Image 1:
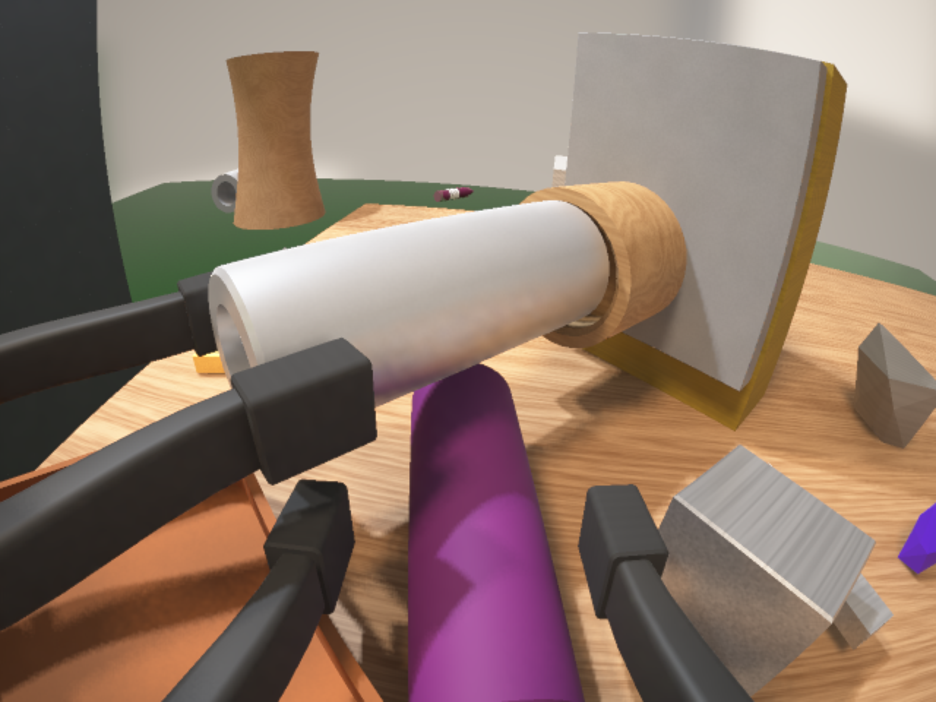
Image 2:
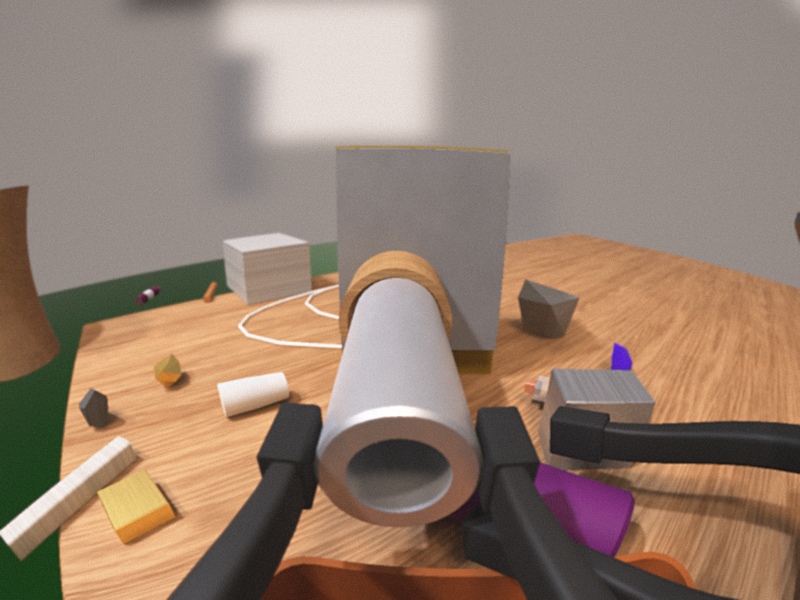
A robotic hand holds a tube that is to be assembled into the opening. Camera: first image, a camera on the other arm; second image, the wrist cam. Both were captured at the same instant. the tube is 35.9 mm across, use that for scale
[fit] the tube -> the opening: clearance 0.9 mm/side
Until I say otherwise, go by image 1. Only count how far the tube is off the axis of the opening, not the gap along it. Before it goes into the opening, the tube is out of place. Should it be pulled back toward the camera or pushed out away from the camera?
Pushed out

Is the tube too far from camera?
No

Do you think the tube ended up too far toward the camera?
Yes

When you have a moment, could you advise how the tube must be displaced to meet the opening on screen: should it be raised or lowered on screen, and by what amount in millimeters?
Lowered, 3 mm

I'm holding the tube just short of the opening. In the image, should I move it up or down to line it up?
down

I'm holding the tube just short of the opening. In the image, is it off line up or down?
up
